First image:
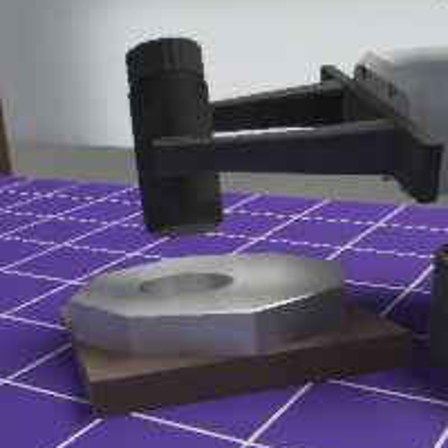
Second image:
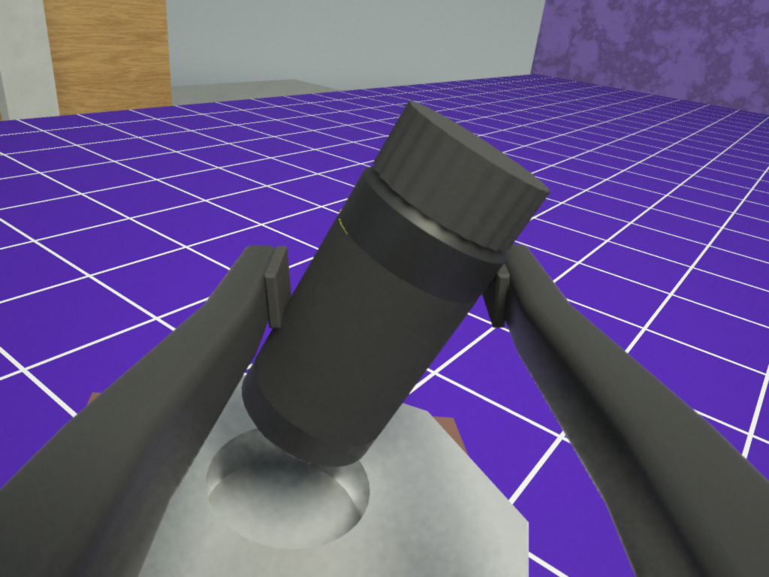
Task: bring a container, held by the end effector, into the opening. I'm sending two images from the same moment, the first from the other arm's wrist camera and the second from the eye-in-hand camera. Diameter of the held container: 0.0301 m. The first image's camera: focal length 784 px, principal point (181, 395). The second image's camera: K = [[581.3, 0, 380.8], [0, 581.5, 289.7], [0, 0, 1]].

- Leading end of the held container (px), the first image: (185, 230)
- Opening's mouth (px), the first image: (185, 283)
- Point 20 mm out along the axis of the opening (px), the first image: (181, 231)
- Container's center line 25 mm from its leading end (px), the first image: (177, 164)
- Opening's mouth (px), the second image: (290, 479)
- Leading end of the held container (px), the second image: (304, 416)
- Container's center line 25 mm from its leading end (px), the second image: (361, 327)
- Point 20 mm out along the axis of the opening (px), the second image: (303, 411)
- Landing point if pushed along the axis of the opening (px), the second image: (290, 484)
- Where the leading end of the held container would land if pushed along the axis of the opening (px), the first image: (189, 282)
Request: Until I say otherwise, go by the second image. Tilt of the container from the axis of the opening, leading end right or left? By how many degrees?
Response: 18° left
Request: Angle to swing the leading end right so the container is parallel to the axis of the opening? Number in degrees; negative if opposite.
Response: 18
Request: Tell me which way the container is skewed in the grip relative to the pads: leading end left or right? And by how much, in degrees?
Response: 31° left
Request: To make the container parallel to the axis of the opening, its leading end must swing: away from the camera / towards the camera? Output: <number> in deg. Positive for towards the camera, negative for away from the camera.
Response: -1
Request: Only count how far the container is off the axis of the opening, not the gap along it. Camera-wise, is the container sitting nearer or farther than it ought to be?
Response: nearer
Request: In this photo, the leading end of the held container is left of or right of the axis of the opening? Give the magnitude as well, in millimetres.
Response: 0 mm
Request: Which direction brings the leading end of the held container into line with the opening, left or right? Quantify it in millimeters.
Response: 0 mm
